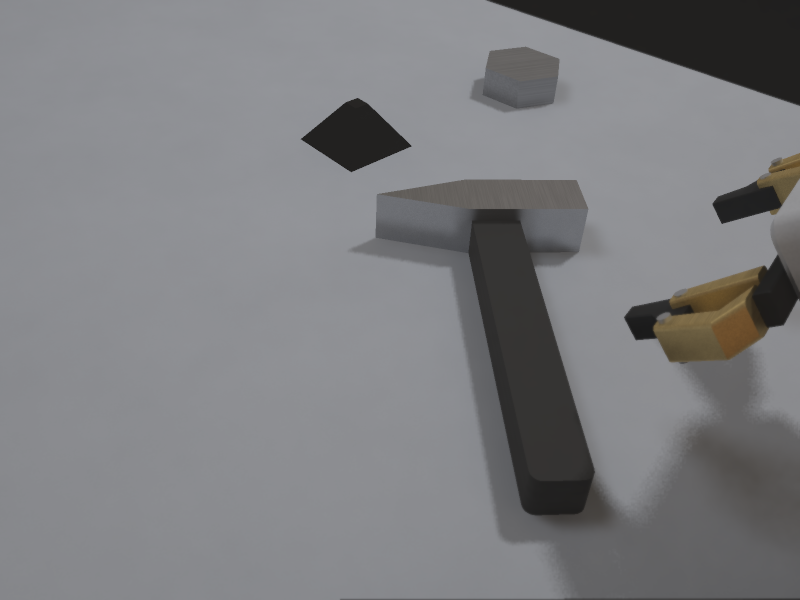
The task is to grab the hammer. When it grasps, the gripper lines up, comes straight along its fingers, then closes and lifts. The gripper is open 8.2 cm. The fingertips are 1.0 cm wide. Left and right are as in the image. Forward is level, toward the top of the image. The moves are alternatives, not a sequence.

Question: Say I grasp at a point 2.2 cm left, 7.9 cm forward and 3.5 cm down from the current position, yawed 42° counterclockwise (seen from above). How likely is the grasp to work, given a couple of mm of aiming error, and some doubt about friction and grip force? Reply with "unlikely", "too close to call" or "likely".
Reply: too close to call

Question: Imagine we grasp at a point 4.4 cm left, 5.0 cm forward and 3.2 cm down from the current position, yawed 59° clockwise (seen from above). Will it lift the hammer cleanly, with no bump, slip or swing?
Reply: No.
